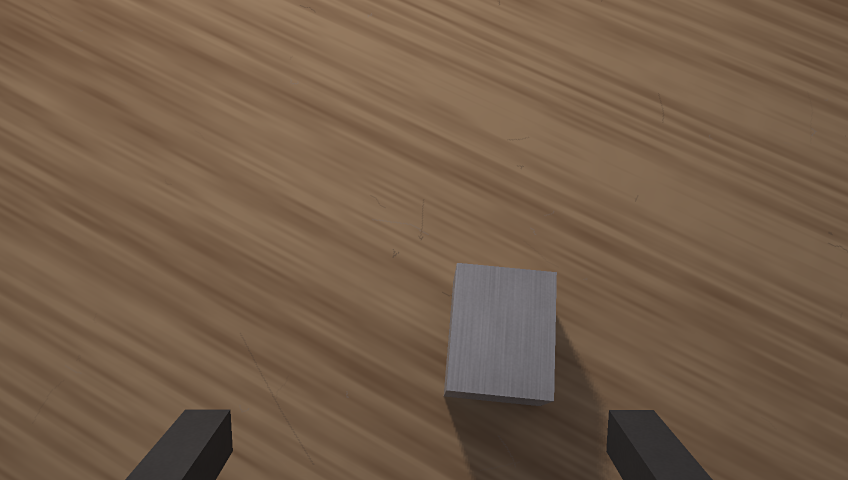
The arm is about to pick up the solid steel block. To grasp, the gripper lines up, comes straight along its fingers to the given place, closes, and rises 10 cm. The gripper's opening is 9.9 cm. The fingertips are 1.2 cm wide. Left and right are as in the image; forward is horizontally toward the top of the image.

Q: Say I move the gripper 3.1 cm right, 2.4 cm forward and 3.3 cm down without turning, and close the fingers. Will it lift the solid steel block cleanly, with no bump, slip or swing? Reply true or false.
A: false

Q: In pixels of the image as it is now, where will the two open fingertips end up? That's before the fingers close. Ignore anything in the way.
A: (364, 355) and (661, 355)

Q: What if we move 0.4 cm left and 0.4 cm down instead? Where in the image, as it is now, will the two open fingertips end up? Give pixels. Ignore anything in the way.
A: (221, 428) and (584, 428)
